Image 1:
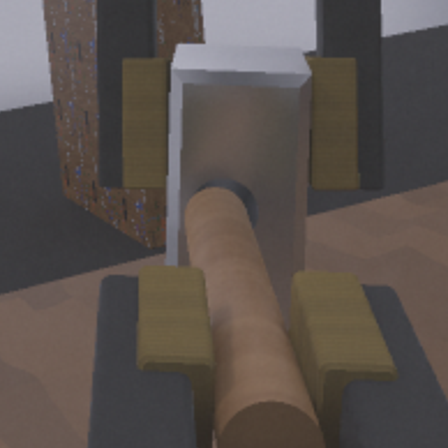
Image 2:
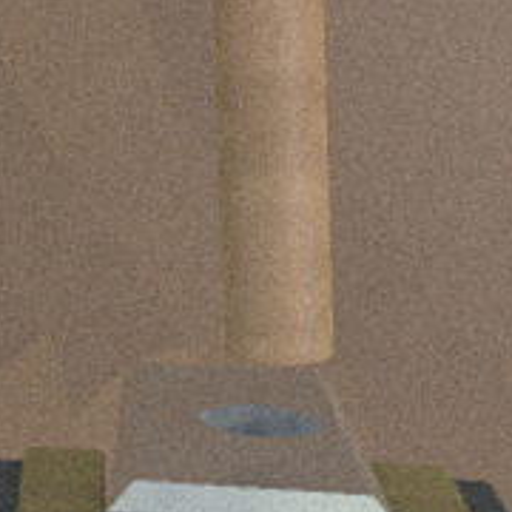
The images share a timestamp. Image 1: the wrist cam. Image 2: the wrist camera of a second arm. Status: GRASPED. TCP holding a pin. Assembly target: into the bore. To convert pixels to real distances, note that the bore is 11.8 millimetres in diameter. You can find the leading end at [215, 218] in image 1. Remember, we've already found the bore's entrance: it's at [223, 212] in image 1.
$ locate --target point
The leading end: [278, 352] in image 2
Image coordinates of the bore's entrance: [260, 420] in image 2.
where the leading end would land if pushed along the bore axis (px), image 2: [275, 424]

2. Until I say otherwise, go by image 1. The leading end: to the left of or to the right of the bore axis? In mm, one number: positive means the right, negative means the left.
-1.4

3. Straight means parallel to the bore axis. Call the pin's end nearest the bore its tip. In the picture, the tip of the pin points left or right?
left
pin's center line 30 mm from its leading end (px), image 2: [269, 43]
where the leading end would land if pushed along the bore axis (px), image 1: [215, 206]

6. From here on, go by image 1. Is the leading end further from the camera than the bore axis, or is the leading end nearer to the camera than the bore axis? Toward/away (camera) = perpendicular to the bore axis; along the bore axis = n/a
nearer

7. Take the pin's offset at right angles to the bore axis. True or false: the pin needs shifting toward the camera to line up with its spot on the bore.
False
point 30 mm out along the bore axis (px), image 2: [272, 115]
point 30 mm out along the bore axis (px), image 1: [224, 268]

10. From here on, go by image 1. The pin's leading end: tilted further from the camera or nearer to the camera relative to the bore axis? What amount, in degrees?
further, 1°
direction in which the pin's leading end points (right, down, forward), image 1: [0.06, -0.09, 0.99]
